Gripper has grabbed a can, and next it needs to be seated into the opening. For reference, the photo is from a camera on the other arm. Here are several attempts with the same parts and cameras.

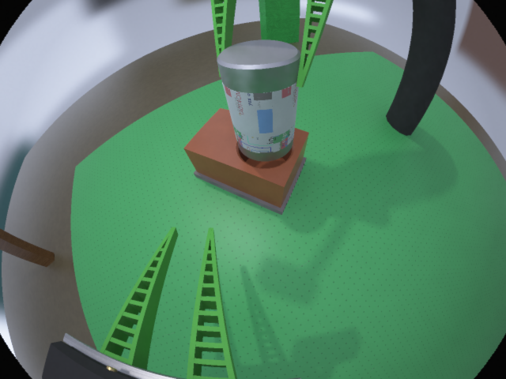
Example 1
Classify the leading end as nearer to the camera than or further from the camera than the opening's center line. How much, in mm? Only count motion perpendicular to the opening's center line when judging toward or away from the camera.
0.1 mm further

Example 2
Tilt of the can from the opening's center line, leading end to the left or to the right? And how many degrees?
1.3° right

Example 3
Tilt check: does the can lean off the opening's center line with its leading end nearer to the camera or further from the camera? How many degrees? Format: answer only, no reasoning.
1.7° further
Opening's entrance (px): (265,144)
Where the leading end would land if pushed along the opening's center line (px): (265,144)
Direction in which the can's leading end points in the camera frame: [0.10, 0.44, 0.89]
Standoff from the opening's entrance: 7.0 mm

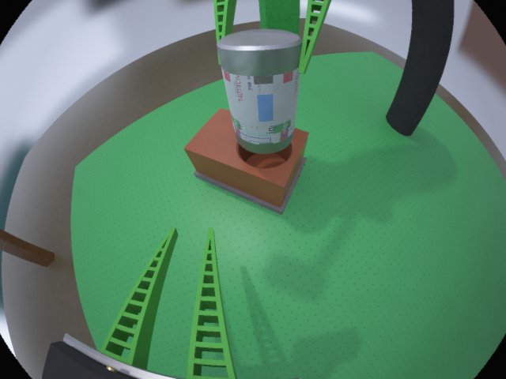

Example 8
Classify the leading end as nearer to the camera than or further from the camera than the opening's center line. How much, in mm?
0.3 mm further

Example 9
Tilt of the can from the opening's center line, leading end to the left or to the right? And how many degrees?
0.3° right

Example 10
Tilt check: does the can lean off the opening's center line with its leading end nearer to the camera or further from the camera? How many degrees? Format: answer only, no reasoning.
0.1° nearer
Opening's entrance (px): (265,144)
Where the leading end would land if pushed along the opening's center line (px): (265,144)
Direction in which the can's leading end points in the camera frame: [0.08, 0.47, 0.88]
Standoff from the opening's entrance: 16.8 mm

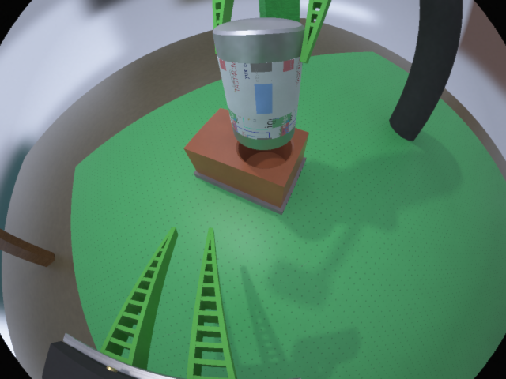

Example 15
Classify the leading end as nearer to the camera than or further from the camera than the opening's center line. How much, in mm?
4.1 mm nearer

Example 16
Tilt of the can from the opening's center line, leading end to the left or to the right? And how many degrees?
0.0°

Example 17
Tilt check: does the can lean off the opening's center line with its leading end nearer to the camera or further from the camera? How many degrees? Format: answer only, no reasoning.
0.0°
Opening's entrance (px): (265,144)
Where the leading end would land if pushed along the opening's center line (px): (264,147)
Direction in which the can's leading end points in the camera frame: [0.07, 0.47, 0.88]
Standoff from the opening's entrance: 27.5 mm

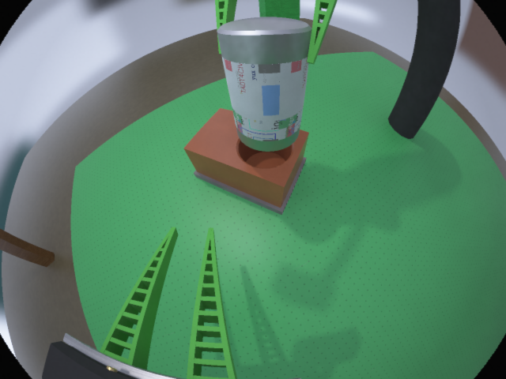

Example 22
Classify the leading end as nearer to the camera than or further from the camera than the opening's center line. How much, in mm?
5.9 mm nearer

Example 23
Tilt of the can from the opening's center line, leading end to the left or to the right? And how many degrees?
0.2° right

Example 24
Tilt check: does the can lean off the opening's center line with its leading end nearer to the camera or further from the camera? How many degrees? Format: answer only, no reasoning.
0.6° further
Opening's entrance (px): (265,144)
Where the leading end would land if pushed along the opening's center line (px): (268,149)
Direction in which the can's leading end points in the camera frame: [0.08, 0.46, 0.88]
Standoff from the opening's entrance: 28.0 mm
